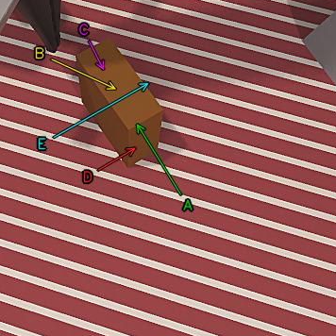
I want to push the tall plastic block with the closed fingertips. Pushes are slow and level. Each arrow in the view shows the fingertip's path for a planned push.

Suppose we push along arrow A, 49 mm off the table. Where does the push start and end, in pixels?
From (180, 194) to (137, 124)

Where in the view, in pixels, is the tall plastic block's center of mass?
(118, 105)

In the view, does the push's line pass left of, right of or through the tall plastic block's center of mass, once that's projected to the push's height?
Through it

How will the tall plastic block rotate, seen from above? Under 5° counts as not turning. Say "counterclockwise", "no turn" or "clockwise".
no turn
